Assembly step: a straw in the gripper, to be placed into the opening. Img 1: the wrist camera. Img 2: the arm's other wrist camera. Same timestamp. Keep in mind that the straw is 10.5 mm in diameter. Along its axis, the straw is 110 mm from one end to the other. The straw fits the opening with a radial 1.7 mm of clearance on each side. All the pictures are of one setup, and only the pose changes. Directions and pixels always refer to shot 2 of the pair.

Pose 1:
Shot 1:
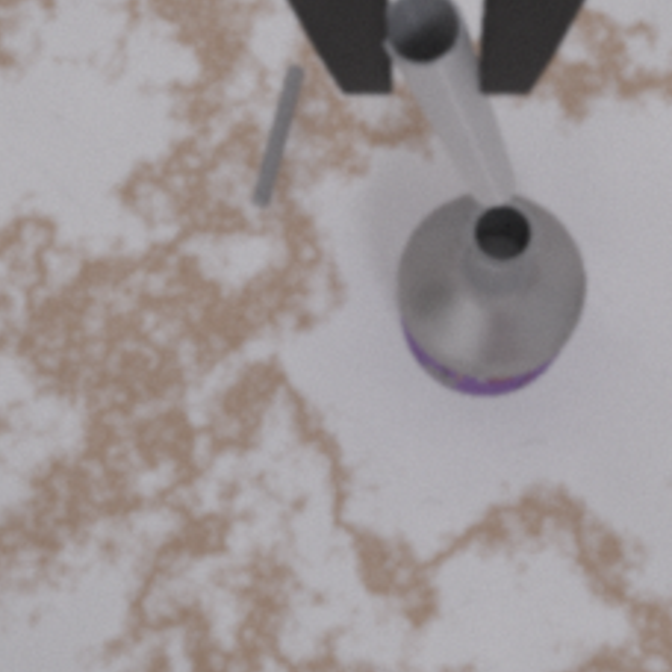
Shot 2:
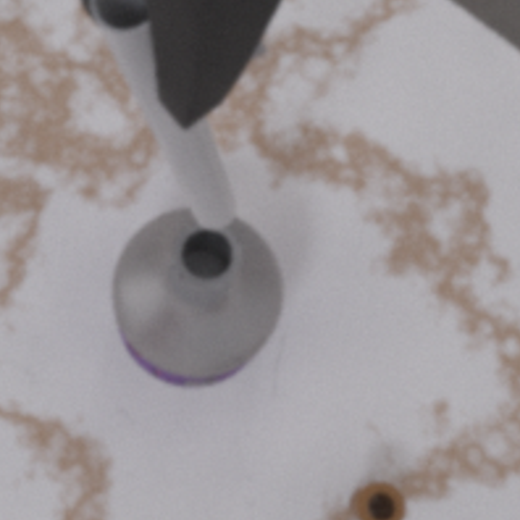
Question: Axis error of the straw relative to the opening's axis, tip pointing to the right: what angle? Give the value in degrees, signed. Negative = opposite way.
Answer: 10

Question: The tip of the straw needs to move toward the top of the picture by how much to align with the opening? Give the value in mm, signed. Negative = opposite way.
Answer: -5

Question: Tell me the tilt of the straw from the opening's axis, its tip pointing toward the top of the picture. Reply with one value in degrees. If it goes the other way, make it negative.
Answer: -2

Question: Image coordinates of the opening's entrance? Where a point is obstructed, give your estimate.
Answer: (207, 254)

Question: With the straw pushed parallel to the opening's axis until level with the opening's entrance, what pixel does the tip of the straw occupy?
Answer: (208, 234)

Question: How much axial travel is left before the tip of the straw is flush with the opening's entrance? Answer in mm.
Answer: Can't tell exactly at this size: roughly 12 to 41 mm. A closer look would settle it.

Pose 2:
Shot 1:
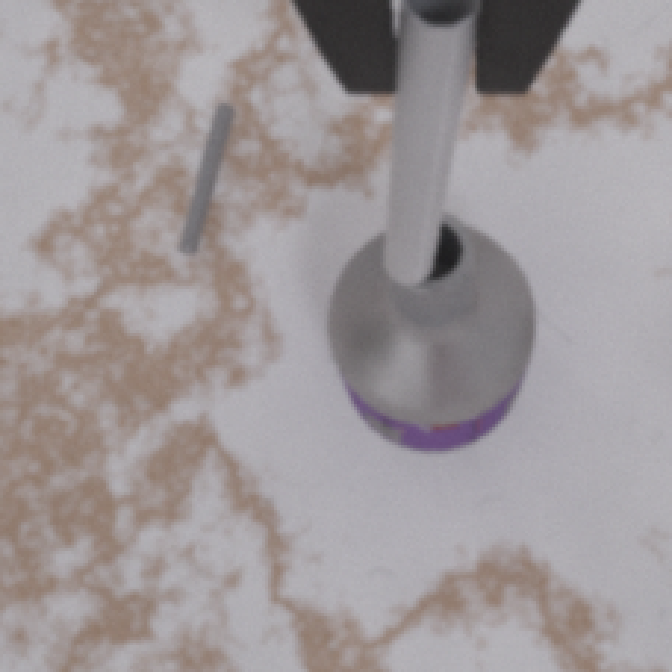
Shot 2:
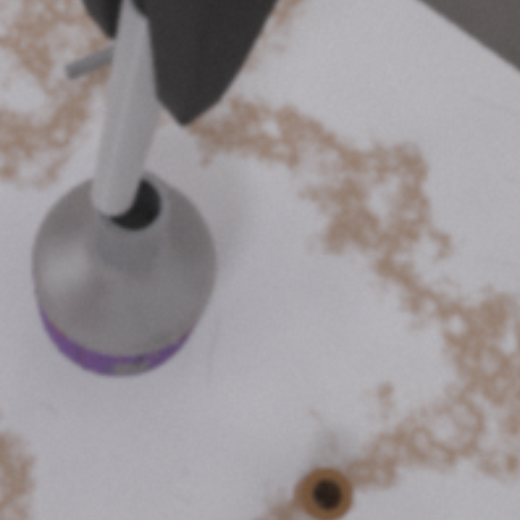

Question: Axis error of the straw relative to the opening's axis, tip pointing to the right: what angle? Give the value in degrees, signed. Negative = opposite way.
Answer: -2

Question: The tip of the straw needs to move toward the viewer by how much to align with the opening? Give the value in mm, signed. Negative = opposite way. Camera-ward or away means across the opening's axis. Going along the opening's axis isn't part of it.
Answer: 1

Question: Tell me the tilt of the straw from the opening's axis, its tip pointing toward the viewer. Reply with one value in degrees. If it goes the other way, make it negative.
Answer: -3

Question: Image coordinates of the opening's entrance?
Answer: (133, 203)

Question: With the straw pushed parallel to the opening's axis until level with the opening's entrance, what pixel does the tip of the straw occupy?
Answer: (112, 195)

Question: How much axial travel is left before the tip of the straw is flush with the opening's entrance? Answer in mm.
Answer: 1 mm
